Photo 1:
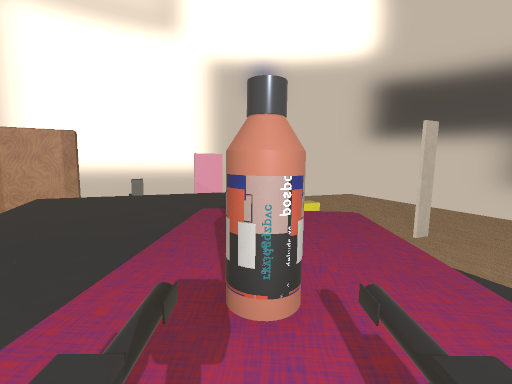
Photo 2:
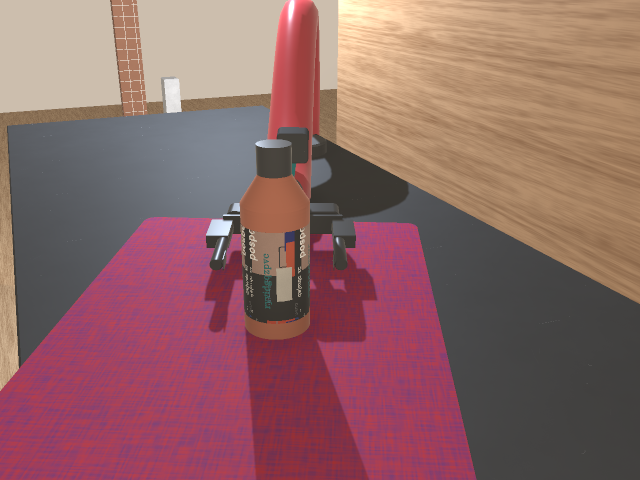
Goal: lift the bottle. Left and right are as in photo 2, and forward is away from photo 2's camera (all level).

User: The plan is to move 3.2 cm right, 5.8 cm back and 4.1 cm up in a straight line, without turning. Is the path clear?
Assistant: No
